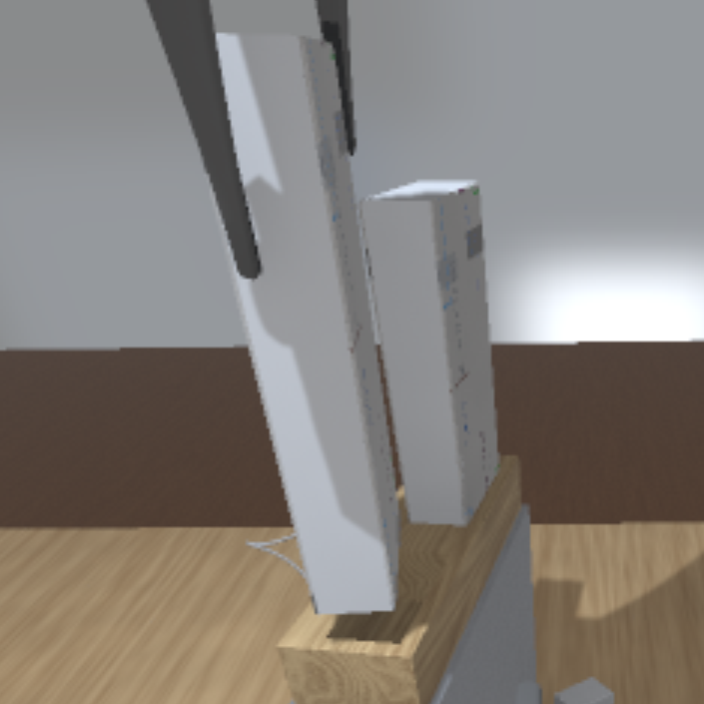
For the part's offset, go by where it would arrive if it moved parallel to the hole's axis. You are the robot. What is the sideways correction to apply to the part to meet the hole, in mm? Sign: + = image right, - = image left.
+8 mm
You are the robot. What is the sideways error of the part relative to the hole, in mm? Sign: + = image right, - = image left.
-8 mm
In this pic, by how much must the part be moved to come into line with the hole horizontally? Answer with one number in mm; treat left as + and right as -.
-8 mm
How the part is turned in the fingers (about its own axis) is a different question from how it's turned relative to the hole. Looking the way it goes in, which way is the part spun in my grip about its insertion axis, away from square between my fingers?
Counterclockwise
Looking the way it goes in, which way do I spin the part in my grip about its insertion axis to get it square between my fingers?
Clockwise
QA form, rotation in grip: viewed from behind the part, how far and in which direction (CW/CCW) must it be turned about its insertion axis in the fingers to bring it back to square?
16° CW
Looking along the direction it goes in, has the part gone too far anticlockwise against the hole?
Yes
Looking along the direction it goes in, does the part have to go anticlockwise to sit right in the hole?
No
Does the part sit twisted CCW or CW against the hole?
It sits twisted 17° CCW.
